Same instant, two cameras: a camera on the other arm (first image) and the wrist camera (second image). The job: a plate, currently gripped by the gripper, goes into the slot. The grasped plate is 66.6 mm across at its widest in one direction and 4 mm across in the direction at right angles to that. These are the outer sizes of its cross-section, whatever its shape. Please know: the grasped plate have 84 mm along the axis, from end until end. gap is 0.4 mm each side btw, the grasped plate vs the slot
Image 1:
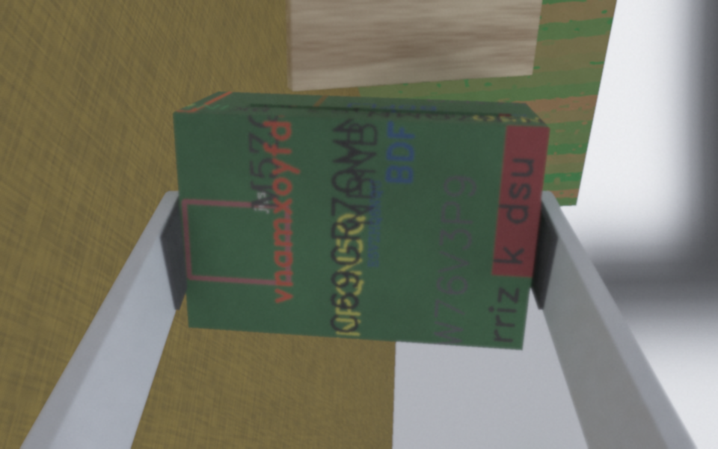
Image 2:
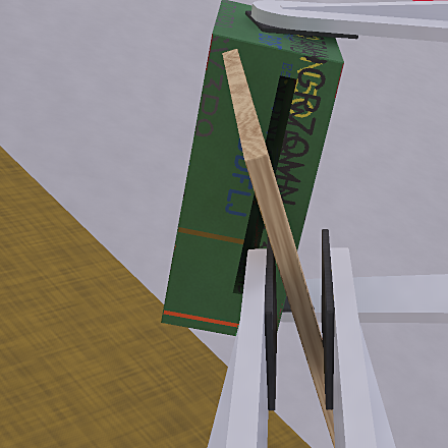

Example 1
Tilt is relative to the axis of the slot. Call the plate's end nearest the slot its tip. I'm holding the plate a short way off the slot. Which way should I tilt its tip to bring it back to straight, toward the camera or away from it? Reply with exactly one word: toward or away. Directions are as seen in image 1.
toward
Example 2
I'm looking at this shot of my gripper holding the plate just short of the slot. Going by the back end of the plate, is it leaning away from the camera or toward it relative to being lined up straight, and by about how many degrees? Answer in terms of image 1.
Toward the camera, 5°
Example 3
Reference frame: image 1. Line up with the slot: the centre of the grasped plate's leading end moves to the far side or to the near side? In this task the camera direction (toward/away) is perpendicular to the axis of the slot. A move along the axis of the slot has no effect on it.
Near side
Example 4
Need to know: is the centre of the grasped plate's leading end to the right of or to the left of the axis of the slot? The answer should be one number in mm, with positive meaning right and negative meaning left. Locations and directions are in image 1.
10
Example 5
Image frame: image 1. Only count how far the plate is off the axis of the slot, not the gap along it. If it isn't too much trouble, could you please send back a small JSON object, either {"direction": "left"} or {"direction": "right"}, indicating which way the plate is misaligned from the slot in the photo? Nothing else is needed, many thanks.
{"direction": "right"}
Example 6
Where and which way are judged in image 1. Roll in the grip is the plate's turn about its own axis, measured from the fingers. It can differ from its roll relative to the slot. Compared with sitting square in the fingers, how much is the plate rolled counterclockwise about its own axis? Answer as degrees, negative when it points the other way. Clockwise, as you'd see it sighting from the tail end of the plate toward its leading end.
14
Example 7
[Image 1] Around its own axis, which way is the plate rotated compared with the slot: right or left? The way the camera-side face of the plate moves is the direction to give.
Right
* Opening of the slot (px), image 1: [377, 110]
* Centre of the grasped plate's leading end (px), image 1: [417, 80]
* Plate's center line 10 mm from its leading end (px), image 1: [419, 40]
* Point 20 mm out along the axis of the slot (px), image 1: [380, 28]
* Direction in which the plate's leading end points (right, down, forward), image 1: [-0.02, 0.91, 0.42]
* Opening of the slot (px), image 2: [263, 192]
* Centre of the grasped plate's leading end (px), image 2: [265, 168]
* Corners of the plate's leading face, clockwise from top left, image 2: [222, 52], [237, 48], [302, 270], [289, 273]
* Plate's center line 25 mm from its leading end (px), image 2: [273, 202]
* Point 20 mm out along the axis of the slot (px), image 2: [262, 218]
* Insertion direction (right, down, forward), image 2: [-0.02, -0.47, 0.88]
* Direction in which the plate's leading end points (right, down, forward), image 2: [-0.11, -0.47, 0.87]
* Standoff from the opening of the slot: 8 mm
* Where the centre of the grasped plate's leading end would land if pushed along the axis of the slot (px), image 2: [265, 160]
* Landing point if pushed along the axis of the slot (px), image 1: [415, 110]
